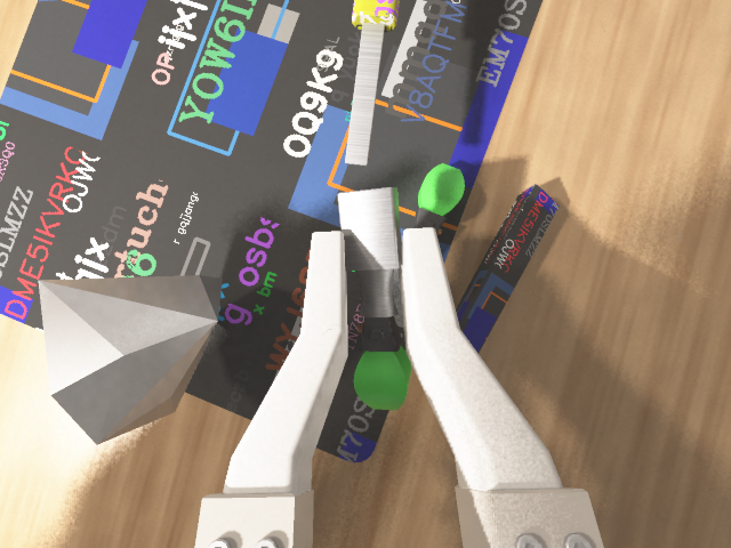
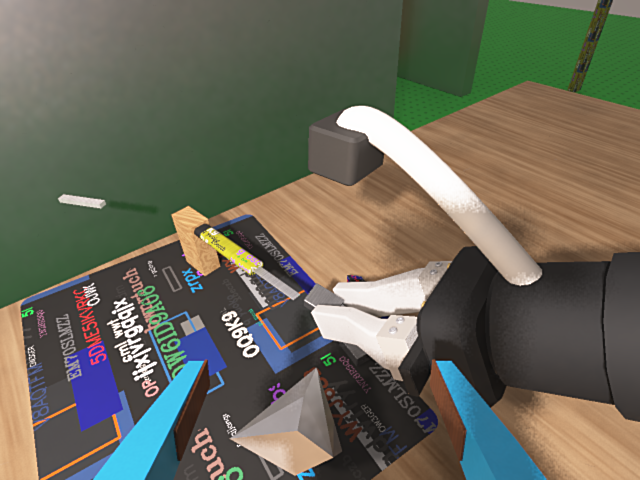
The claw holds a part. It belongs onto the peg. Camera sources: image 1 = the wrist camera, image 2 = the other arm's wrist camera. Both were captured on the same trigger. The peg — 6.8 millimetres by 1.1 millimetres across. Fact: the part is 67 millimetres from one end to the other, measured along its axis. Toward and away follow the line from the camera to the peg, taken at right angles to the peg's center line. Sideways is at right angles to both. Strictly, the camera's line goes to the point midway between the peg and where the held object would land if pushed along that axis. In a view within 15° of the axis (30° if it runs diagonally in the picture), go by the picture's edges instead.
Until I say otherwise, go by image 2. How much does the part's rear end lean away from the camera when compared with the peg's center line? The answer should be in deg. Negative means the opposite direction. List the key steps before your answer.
Leading end at (310, 294)
10 mm back along its center line: (322, 302)
If it were straight, that would be at (321, 301)
The difference has a component of 2.2 px farther from the camera
At about 0.72 px/mm, that's 2.2 / 0.72 = 3.1 mm
Its rear end leans asin(3.1 / 10) = 18° that way, so its leading end points closer to the camera
=> +18
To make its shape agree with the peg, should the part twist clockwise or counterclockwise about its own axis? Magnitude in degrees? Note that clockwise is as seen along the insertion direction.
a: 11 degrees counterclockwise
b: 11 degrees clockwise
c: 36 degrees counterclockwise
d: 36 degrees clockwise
b
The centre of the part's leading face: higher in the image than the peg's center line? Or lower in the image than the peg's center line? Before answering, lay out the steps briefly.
Leading end at (310, 294), peg at (296, 297)
Gap along the axis ≈ 8.6 mm
Pushed straight on, it lands at (301, 288)
Its miss has a component of 10.0 px up in the image
Scale that way ≈ 1.47 px/mm
Offset = 10.0 / 1.47 = 6.8 mm
=> Higher
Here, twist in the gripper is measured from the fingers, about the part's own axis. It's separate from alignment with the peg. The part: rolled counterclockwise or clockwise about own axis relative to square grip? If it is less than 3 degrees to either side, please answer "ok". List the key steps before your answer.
Across its leading end, its midline runs from (303, 303) to (316, 285)
Square in the fingers, that would run from (303, 301) to (316, 287)
So it's rolled about 15° counterclockwise
=> Counterclockwise
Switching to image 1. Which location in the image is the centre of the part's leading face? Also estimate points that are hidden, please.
(367, 190)
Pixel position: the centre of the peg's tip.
(355, 164)
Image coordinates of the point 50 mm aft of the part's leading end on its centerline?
(381, 355)
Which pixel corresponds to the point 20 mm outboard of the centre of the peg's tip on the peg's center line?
(347, 230)
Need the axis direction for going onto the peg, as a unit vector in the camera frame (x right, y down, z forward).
[0.13, -0.99, 0.03]
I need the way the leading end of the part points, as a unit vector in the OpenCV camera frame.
[-0.10, -0.98, -0.20]
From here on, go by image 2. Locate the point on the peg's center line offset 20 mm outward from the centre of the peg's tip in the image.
(317, 312)
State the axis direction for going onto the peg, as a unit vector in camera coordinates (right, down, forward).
[-0.73, -0.42, 0.55]
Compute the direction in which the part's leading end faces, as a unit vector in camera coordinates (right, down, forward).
[-0.84, -0.48, 0.26]
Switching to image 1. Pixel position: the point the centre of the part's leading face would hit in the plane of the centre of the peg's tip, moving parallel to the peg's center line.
(371, 159)
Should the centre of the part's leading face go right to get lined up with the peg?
No
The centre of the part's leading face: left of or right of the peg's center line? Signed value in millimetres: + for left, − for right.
-4.3
